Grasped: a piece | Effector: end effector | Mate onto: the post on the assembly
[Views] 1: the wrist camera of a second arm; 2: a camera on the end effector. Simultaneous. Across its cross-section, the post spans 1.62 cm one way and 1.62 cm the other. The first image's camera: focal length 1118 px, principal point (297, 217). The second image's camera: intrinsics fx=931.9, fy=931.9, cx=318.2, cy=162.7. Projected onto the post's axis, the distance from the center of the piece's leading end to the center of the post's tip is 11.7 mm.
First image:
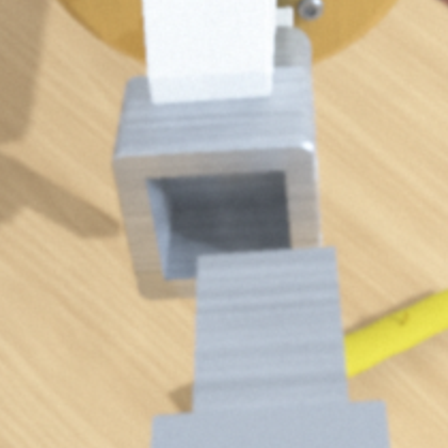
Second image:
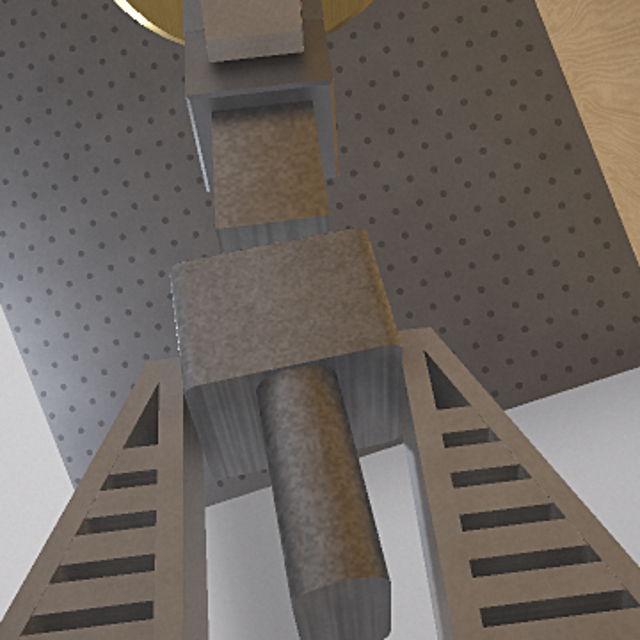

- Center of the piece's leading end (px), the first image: (222, 227)
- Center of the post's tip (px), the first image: (271, 295)
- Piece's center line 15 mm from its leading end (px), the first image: (226, 157)
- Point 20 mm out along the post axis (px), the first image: (268, 182)
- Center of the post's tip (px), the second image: (277, 256)
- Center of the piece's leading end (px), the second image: (276, 299)
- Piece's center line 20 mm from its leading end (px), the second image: (305, 435)
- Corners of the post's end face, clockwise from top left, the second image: (215, 228), (329, 215), (334, 281), (230, 294)
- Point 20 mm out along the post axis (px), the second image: (288, 376)
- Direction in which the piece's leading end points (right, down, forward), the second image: [-0.20, -0.73, 0.66]
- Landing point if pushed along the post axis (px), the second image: (271, 231)
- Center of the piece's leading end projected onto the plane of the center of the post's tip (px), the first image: (221, 296)
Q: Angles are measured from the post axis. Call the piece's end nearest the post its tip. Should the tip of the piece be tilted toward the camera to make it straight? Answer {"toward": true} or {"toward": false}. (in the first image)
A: {"toward": false}
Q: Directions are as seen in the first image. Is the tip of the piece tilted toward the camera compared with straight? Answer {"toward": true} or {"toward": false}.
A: {"toward": true}
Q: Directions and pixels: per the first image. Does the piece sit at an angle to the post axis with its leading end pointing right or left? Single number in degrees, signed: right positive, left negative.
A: -2
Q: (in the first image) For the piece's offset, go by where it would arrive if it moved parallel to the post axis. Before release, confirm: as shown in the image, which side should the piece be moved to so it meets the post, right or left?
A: Right
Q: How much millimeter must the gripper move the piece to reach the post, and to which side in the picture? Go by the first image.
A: 6 mm to the right
